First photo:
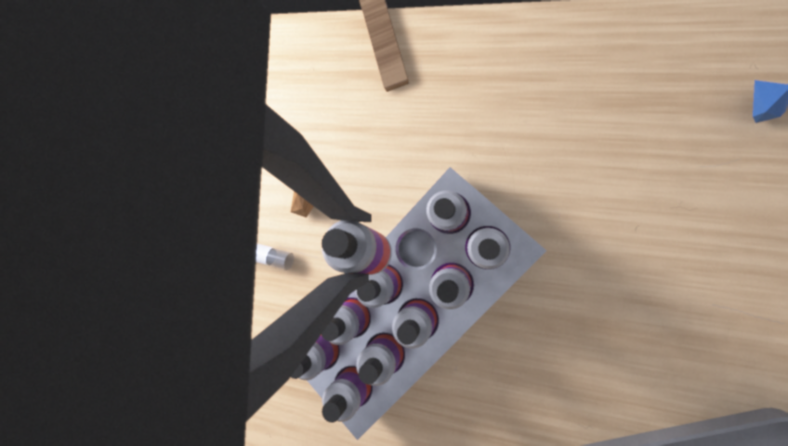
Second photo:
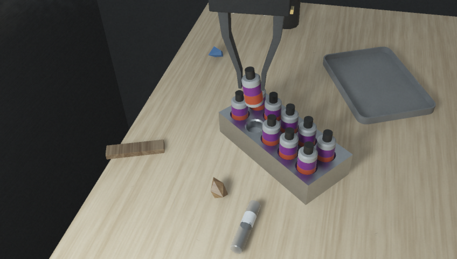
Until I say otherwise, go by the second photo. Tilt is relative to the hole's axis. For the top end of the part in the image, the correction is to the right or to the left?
right
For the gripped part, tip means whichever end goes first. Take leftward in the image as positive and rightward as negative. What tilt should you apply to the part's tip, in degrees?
6.8°
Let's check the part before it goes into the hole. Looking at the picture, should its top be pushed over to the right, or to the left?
Right
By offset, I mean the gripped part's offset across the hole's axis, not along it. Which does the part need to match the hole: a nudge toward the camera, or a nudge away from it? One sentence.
It needs a nudge away from the camera.
